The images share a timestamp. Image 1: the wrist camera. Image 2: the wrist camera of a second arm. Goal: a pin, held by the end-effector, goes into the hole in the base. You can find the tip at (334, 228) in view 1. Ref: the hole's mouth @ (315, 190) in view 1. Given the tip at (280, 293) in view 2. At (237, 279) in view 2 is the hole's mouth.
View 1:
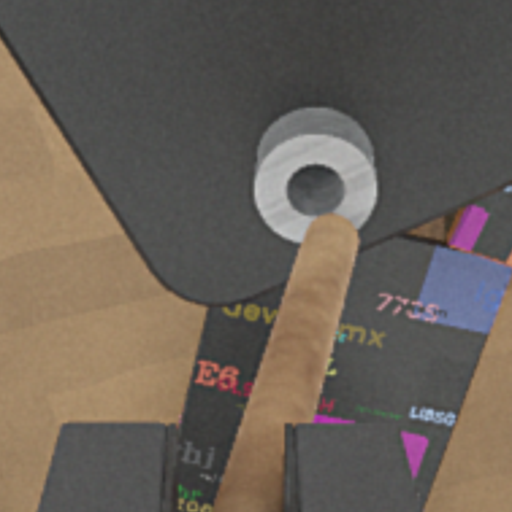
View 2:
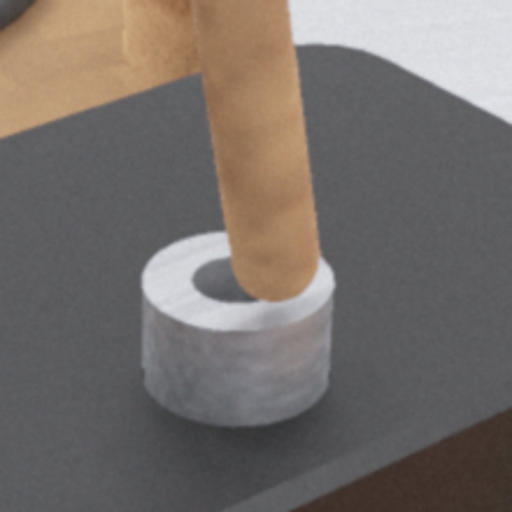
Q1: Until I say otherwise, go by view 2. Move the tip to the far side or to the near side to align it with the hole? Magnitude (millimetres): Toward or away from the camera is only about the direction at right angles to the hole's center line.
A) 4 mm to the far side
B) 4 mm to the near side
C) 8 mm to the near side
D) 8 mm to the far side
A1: A
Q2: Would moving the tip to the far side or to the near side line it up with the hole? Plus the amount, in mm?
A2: 4 mm to the far side
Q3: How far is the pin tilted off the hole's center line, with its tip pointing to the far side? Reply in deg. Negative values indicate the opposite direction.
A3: 3.3
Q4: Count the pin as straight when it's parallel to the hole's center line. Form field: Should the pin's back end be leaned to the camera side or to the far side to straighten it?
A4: The back end should be leaned 3.3° to the far side.
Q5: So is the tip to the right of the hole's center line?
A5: yes
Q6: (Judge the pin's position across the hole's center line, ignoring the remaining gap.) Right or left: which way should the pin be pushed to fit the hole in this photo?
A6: It should be pushed to the left.
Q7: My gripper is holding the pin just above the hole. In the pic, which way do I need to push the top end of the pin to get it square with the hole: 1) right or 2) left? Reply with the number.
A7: 1
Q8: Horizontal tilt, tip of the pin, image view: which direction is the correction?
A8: Left
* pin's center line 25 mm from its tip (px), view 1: (303, 333)
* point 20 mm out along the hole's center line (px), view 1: (316, 266)
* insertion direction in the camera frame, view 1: [0.02, -0.50, 0.87]
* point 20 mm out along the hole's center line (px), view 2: (243, 42)
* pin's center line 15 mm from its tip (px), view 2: (256, 122)
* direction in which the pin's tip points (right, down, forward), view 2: [0.16, 0.74, 0.66]
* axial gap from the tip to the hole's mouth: 1 mm
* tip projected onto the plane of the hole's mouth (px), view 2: (280, 307)
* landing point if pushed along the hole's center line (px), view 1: (334, 224)
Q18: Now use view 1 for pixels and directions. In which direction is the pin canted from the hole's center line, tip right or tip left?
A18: right
